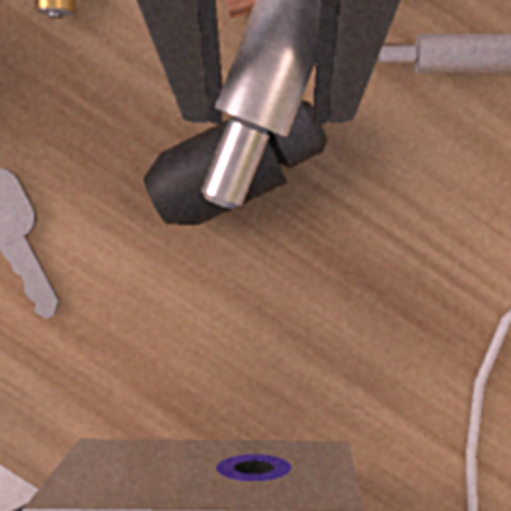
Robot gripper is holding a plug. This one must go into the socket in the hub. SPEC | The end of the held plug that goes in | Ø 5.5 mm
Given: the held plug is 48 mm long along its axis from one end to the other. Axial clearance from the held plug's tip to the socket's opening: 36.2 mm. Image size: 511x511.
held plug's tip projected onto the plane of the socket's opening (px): [221, 472]
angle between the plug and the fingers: 59°
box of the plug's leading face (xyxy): [205, 197, 233, 208]
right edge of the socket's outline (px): [274, 467]
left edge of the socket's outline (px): [233, 467]

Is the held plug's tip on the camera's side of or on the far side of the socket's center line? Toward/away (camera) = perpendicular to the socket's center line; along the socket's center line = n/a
camera's side

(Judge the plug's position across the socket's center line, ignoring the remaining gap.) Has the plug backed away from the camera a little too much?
No
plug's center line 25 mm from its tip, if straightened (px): [217, 1]
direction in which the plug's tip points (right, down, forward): [-0.37, 0.91, 0.16]
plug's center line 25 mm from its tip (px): [292, 15]
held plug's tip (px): [219, 202]
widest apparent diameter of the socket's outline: 42 px
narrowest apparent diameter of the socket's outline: 15 px
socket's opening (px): [253, 467]
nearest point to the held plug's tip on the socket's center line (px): [253, 202]

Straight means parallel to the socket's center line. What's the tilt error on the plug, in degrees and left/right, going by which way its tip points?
22° left

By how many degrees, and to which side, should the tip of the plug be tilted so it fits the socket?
22° to the right
